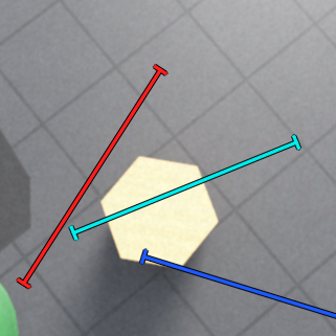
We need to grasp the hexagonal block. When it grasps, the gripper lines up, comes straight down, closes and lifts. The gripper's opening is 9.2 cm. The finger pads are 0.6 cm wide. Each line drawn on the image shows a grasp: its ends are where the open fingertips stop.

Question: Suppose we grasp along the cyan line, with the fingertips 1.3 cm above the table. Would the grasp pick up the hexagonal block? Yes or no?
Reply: Yes
